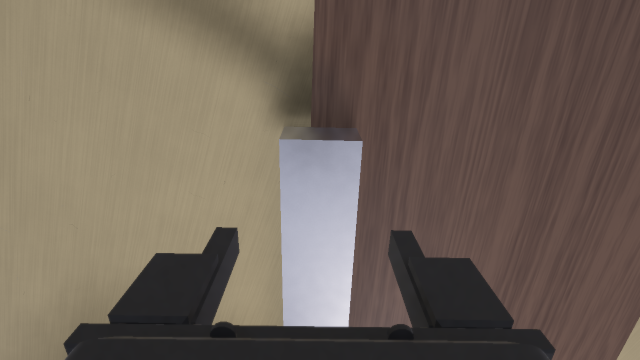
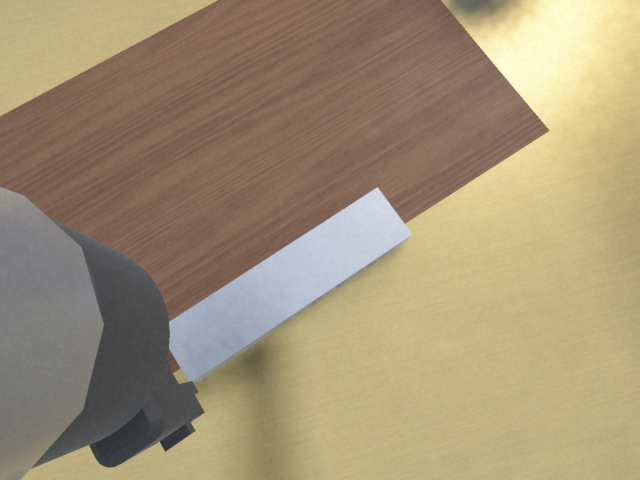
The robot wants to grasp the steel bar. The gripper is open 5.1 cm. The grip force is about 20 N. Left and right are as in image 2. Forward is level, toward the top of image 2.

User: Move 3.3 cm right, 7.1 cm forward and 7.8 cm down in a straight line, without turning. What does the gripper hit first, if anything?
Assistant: The steel bar
